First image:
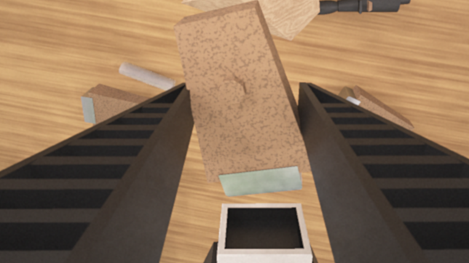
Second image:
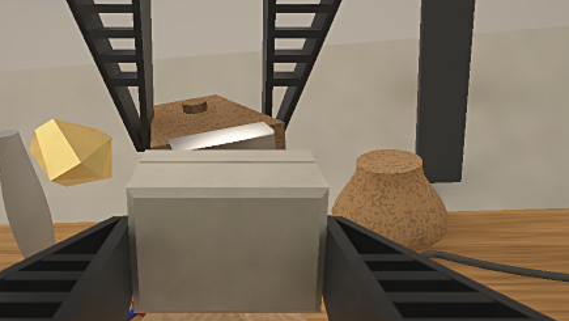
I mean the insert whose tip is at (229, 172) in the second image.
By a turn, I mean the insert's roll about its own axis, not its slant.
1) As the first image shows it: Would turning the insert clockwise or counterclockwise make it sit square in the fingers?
counterclockwise
